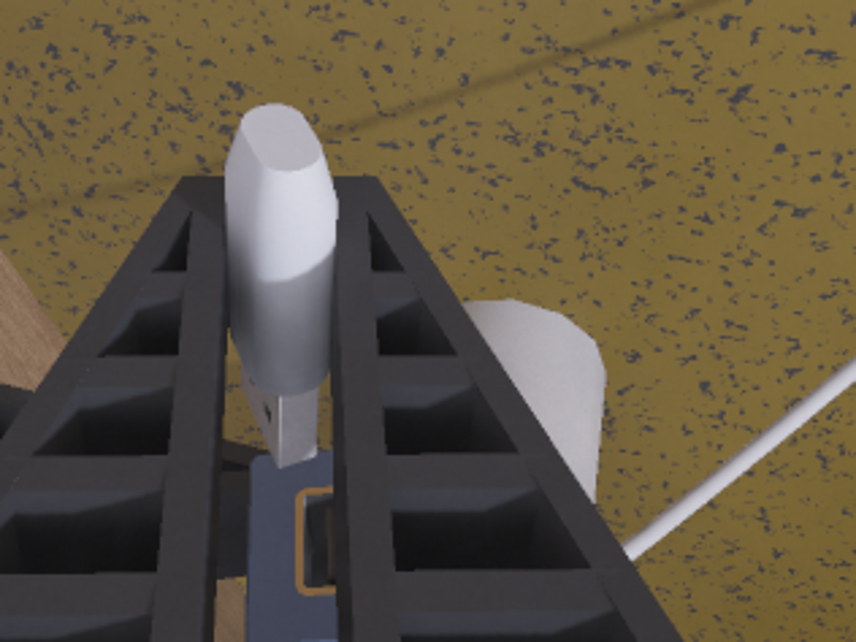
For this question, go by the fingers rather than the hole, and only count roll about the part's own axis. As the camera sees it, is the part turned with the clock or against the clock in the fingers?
against

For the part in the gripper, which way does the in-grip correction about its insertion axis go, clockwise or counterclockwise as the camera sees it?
clockwise

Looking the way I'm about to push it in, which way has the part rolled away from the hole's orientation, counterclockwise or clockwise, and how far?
Counterclockwise, 21°.

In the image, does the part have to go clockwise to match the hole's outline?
Yes.

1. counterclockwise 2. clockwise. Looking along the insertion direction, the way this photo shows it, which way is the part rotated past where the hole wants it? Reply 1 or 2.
1

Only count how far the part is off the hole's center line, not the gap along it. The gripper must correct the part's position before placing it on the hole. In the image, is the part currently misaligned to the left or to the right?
To the left

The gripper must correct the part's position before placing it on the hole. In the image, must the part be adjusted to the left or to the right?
To the right

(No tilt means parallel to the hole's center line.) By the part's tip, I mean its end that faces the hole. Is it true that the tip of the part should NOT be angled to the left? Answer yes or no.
yes
